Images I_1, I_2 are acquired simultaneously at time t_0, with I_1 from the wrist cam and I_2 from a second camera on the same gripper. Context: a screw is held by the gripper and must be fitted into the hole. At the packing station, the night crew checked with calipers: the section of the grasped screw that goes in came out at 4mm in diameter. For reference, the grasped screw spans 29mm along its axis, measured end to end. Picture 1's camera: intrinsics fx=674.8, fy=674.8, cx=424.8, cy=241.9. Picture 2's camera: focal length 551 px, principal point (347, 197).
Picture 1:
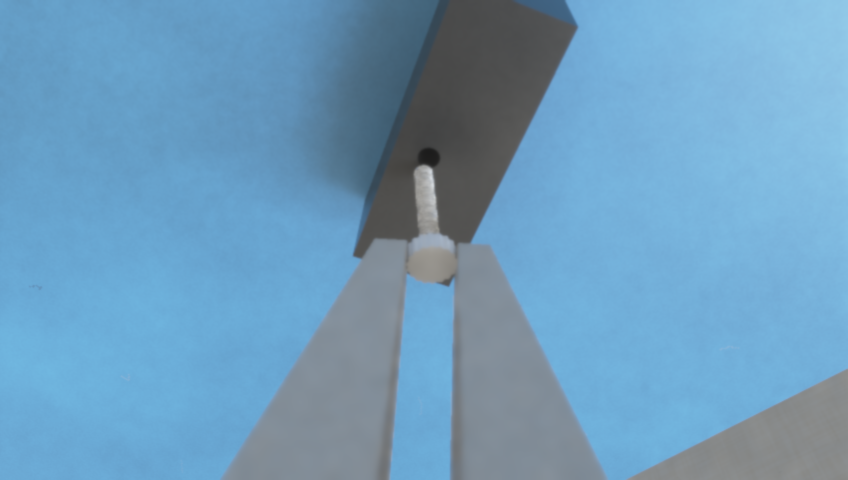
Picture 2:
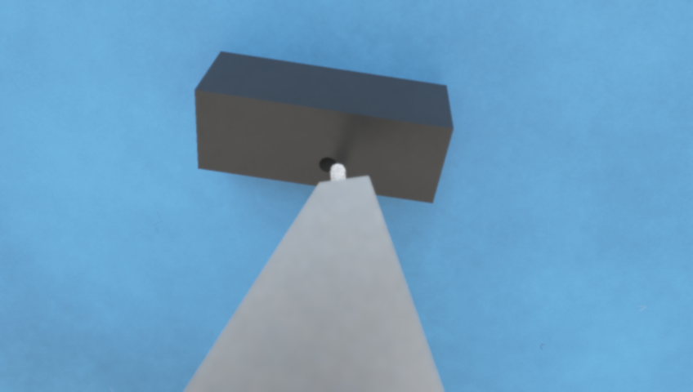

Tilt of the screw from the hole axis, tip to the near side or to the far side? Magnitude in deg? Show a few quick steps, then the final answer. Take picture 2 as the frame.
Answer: Tip at (337, 170)
10 mm back along its center line: (338, 187)
If it were straight, that would be at (334, 191)
The difference has a component of 4.5 px to the near side
At about 3.13 px/mm, that's 4.5 / 3.13 = 1.4 mm
Its rear end leans asin(1.4 / 10) = 8° that way, so its tip points to the far side
=> 8° to the far side

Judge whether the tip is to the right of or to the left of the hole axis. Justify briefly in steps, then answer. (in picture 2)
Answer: Tip at (337, 170), hole at (327, 164)
Gap along the axis ≈ 1.6 mm
Pushed straight in, it lands at (338, 166)
Its miss has a component of 10.6 px right
Scale that way ≈ 3.64 px/mm
Offset = 10.6 / 3.64 = 2.9 mm
=> Right
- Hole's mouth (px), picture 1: (428, 158)
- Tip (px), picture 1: (423, 172)
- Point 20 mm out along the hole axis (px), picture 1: (425, 206)
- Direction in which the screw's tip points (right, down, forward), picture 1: [-0.06, -0.67, 0.74]
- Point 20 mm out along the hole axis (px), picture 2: (319, 209)
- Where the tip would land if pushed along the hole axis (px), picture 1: (423, 169)

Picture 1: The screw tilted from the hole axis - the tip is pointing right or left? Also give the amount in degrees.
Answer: 6° left

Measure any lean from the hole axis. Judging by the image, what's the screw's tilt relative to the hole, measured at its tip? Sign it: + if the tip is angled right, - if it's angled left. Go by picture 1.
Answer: -6°
